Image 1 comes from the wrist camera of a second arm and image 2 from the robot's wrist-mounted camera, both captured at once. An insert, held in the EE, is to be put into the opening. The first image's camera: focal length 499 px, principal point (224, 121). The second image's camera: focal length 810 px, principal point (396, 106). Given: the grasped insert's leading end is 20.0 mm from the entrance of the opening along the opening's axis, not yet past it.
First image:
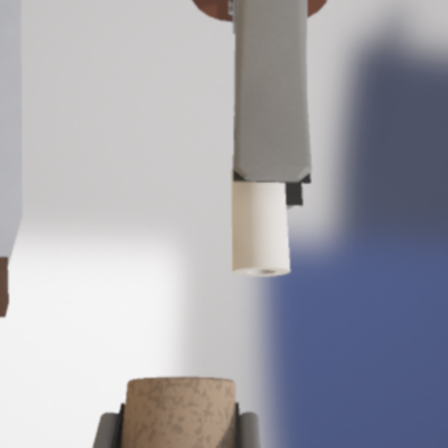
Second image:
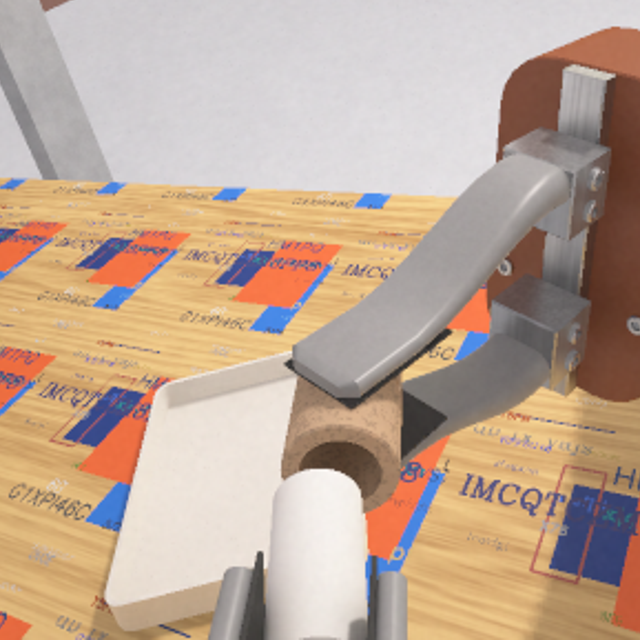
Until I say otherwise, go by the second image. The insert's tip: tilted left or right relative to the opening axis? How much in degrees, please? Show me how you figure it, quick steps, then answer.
Tip at (317, 502)
10 mm back along its center line: (316, 570)
If it were straight, that would be at (308, 570)
The difference has a component of 8.3 px right
At about 8.28 px/mm, that's 8.3 / 8.28 = 1.0 mm
Its back end leans asin(1.0 / 10) = 6° that way, so its tip points left
=> left, 6 degrees
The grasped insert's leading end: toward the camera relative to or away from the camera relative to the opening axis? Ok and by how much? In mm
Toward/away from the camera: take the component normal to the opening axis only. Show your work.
The second image: tip at (317, 502), opening at (340, 473)
The first image: tip at (261, 272), opening at (181, 380)
Let g be the gap along the axis, d the offset away from the second image's camera, and s the offset to the right in the second image
s ≈ -2.8 mm
In the second image it looks 3.7 mm out along the axis: 0.72 g + 0.7 d + 0.01 s = 3.7
In the first image it looks 15.4 mm across the axis (right is positive): -0.99 d - 0.17 s = 15.4
Solving: g = 19.8 mm, d = -15.1 mm
=> toward, 15.1 mm
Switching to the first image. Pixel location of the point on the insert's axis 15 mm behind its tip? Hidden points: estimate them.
(258, 201)
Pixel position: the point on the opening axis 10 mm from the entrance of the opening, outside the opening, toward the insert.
(183, 322)
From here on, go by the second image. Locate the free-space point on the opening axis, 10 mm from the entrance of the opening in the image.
(335, 525)
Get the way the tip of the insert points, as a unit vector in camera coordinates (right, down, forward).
[-0.08, -0.37, 0.92]
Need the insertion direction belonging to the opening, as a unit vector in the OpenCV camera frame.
[0.02, -0.36, 0.93]
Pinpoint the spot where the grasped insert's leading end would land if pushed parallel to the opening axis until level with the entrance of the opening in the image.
(331, 397)
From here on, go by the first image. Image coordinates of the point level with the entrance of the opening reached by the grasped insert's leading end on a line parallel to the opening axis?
(265, 381)
